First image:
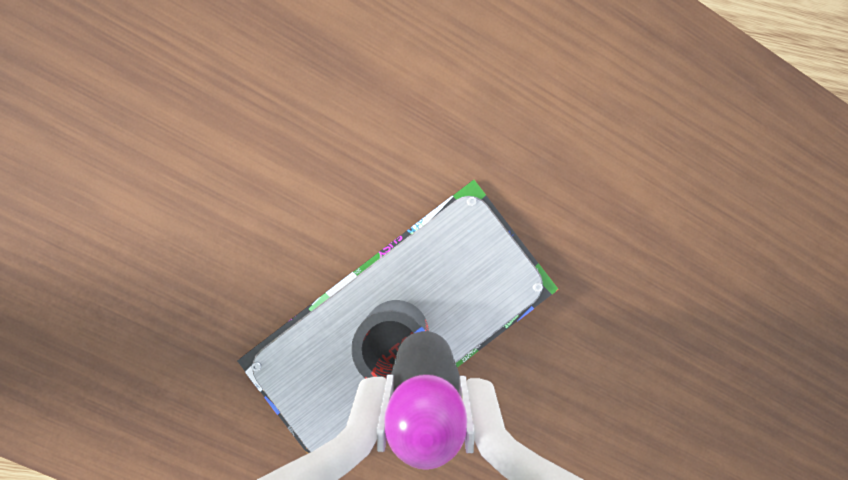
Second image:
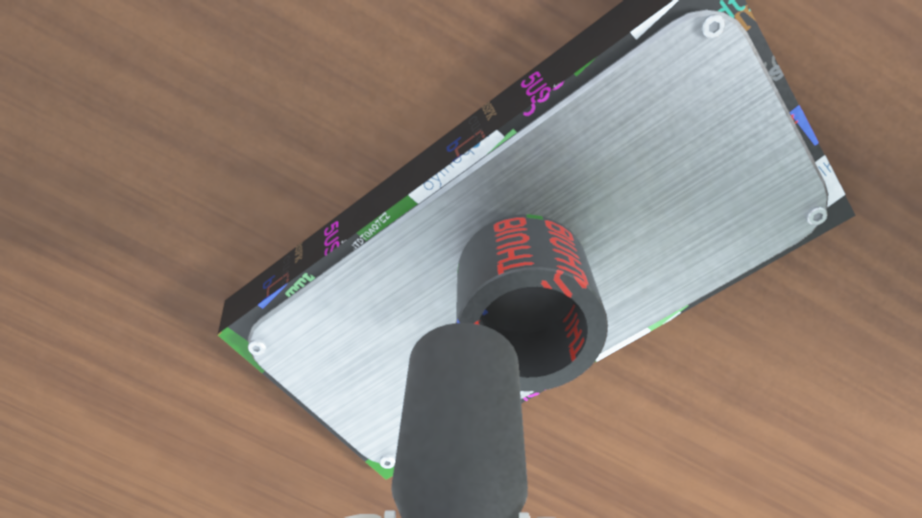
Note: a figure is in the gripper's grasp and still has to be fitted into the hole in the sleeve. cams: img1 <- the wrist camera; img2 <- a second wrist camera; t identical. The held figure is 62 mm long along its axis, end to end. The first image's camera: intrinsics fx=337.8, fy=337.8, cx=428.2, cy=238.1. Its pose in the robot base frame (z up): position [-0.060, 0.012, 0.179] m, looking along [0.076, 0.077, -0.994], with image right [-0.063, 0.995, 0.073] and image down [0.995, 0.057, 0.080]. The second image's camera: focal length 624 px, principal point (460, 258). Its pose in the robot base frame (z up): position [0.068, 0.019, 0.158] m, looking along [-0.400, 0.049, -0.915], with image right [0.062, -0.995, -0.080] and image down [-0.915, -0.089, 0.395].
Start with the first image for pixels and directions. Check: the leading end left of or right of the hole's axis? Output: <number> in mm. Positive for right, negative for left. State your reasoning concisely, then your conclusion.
Leading end at (424, 359), hole at (390, 349)
Gap along the axis ≈ 11.1 mm
Pushed straight in, it lands at (425, 350)
Its miss has a component of 34.4 px right
Scale that way ≈ 2.34 px/mm
Offset = 34.4 / 2.34 = 14.7 mm
Final answer: +14.7
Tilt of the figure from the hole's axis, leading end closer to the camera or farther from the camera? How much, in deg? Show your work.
If it were straight, the figure would be seen about 19° from end-on
It's seen about 15° from end-on
Its tail end leans 19 - 15 = 4° closer to the camera, so its leading end points farther from the camera
Final answer: Farther, 4 degrees
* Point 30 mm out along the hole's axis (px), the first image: (380, 377)
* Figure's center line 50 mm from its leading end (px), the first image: (425, 415)
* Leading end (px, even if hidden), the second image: (463, 364)
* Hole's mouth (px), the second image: (531, 334)
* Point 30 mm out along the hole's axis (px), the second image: (547, 433)
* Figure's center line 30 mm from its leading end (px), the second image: (459, 488)
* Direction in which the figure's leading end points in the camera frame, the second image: [0.02, -0.54, 0.84]
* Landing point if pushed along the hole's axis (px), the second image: (463, 332)
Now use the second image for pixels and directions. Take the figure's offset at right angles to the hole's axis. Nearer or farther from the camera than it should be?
nearer
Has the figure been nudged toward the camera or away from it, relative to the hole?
Toward it
